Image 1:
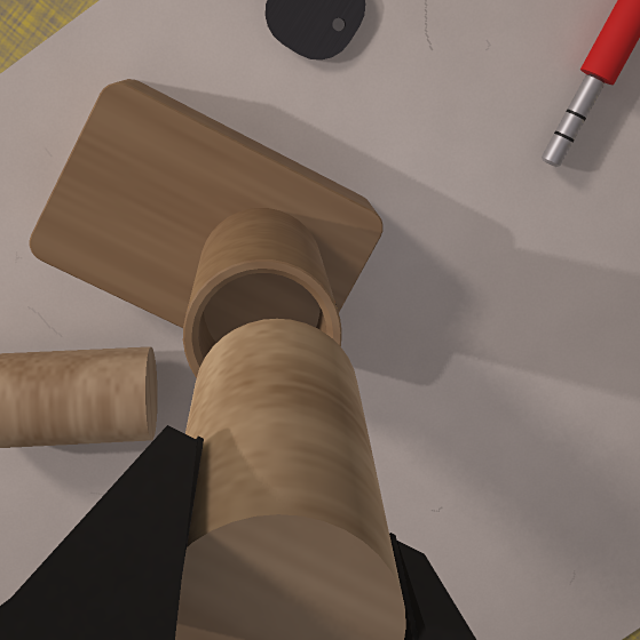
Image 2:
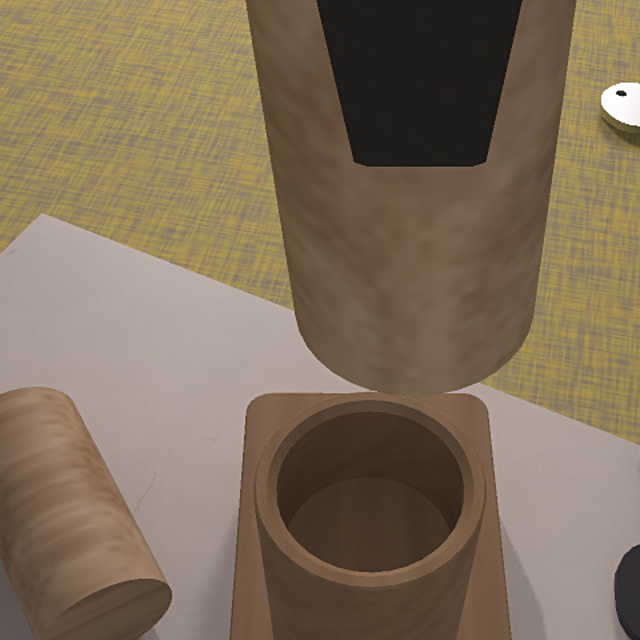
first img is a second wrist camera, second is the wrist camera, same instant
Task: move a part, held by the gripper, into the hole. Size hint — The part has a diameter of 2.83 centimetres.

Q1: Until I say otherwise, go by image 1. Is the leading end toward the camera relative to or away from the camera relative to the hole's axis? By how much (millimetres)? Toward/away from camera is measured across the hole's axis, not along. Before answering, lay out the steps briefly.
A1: Image 1: leading end at (276, 395), hole at (262, 336)
Image 2: leading end at (414, 299), hole at (371, 482)
Let g be the gap along the axis, d the offset away from image 1's camera, and s the offset to the right in image 1
s ≈ 2.2 mm
In image 1 it looks 10.0 mm out along the axis: 0.33 g + 0.94 d - 0.02 s = 10.0
In image 2 it looks 21.7 mm out along the axis: 0.53 g - 0.45 d - 0.72 s = 21.7
Solving: g = 40.8 mm, d = -3.6 mm
Answer: 3.6 mm toward

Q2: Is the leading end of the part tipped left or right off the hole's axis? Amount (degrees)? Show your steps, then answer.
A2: Leading end at (276, 395)
50 mm back along its center line: (277, 590)
If it were straight, that would be at (287, 568)
The difference has a component of 10.8 px left
At about 8.62 px/mm, that's 10.8 / 8.62 = 1.3 mm
Its rear end leans asin(1.3 / 50) = 1° that way, so its leading end points right
Answer: 1° right

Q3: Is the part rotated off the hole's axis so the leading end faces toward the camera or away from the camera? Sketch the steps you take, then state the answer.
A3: Leading end at (276, 395)
50 mm back along its center line: (277, 590)
If it were straight, that would be at (287, 568)
The difference has a component of 22.1 px away from the camera
At about 7.77 px/mm, that's 22.1 / 7.77 = 2.8 mm
Its rear end leans asin(2.8 / 50) = 3° that way, so its leading end points toward the camera
Answer: toward
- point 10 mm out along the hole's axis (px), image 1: (263, 352)
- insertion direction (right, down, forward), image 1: [-0.05, -0.18, 0.98]
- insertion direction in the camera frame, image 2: [-0.07, 0.59, 0.80]
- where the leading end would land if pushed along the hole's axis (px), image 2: (399, 483)
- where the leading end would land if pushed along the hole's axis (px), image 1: (272, 320)
